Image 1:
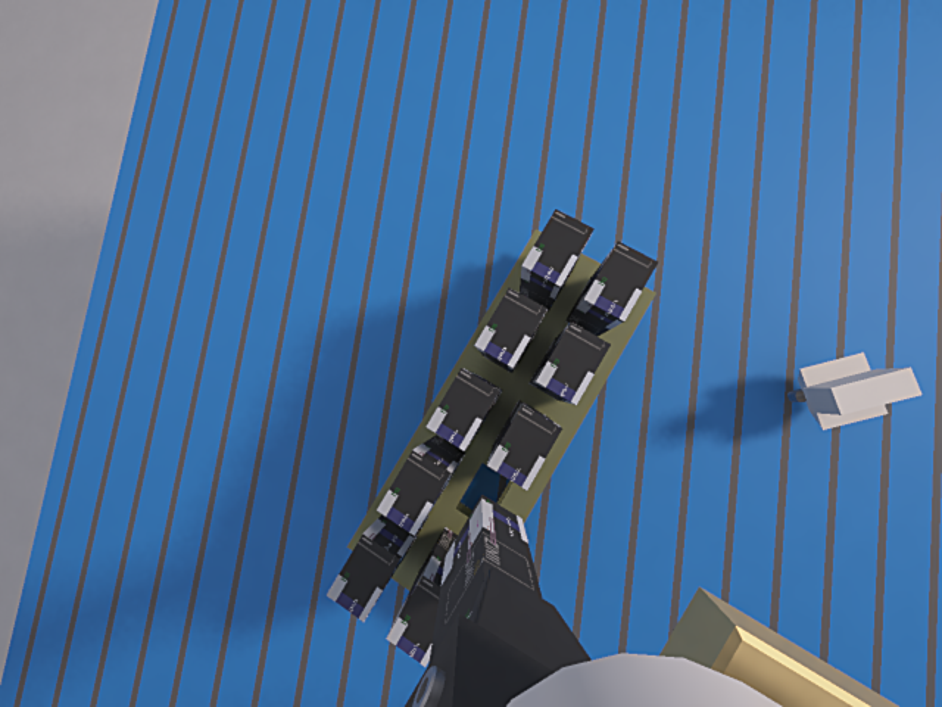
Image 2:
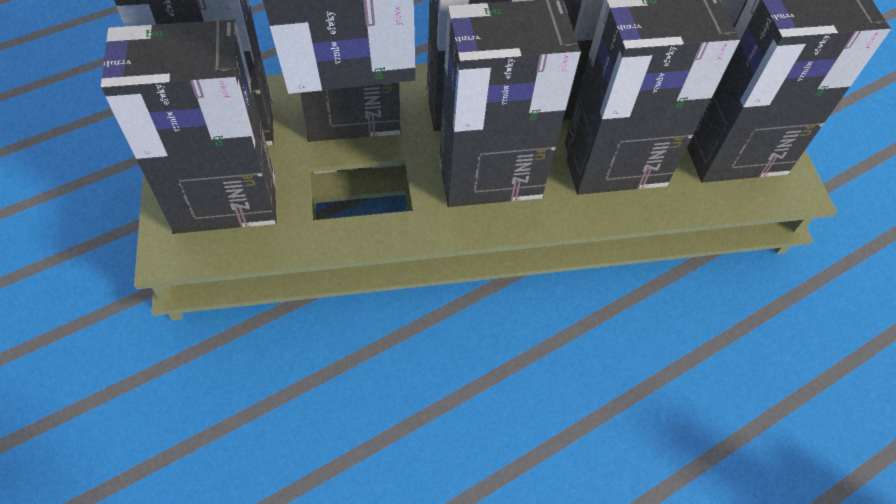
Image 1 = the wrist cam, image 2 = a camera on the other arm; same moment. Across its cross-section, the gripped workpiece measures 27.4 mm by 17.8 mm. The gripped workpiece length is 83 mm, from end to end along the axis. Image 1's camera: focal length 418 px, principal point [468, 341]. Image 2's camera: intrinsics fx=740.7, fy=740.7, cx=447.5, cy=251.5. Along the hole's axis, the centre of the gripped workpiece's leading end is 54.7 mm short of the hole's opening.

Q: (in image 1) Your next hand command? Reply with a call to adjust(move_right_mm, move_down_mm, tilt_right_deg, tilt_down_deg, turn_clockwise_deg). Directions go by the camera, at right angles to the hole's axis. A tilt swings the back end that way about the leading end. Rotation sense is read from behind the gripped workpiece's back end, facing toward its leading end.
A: adjust(-3.3, -1.8, -4, -5, 0)
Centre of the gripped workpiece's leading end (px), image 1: [483, 537]
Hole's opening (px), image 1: [483, 495]
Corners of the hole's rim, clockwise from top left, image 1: [482, 462], [513, 482], [485, 529], [454, 509]
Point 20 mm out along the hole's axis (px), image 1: [481, 506]
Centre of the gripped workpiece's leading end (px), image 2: [348, 54]
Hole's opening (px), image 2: [360, 189]
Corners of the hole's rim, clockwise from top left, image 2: [309, 168], [405, 159], [412, 210], [312, 220]
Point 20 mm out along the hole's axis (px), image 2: [356, 143]
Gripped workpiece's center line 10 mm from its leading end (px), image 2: [344, 22]
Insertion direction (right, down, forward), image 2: [-0.05, 0.52, 0.85]
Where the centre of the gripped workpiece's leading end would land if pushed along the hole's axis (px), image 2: [362, 199]
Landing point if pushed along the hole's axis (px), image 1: [490, 499]
